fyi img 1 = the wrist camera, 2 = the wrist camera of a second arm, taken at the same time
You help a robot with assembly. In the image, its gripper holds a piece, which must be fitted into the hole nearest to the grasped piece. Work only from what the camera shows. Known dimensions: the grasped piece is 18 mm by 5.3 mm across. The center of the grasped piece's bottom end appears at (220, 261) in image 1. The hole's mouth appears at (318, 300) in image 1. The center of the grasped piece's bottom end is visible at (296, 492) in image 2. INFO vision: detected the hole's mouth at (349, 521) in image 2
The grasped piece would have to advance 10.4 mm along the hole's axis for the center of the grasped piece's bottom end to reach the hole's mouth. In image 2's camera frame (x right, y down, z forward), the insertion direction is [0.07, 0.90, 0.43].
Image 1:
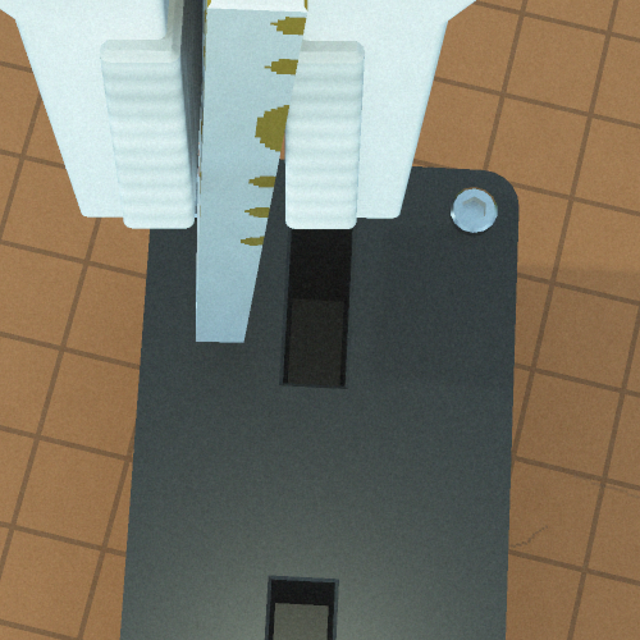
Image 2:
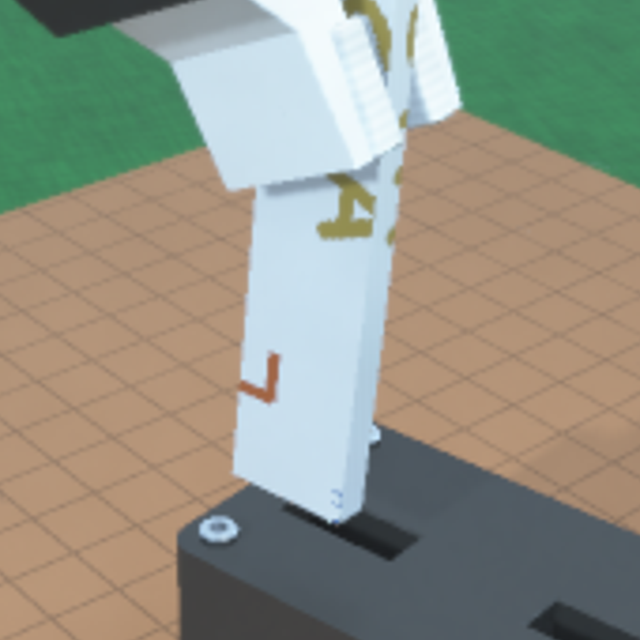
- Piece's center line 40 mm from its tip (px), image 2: (323, 223)
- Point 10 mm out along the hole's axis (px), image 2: (351, 462)
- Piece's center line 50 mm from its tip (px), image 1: (236, 92)

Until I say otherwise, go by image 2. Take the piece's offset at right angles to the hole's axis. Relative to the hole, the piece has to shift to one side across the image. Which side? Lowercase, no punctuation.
right

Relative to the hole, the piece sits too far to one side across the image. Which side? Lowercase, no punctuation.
left
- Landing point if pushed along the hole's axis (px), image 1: (224, 289)

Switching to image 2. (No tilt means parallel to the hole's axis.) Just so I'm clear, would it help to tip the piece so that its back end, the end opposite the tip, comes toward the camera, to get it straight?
Yes

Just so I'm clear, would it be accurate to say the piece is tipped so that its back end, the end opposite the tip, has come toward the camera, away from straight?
No
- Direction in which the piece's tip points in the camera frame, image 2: [-0.02, 0.91, 0.41]

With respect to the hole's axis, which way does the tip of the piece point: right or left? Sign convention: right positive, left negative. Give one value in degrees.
-5
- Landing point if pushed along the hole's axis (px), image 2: (295, 554)

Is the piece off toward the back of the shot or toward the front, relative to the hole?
Toward the front

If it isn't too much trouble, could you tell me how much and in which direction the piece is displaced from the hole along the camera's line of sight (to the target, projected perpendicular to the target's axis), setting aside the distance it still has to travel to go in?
8 mm toward the camera

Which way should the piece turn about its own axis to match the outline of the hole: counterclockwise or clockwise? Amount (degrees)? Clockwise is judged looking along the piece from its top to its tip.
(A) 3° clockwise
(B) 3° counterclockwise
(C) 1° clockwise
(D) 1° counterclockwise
A
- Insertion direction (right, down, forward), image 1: [-0.01, 0.16, 0.99]
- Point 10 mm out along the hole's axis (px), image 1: (320, 274)

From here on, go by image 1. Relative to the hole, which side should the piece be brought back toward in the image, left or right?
Right

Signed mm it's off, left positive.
11 mm

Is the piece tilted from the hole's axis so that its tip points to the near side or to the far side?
Far side

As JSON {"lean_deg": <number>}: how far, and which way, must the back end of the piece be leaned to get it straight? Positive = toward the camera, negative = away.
{"lean_deg": -3}
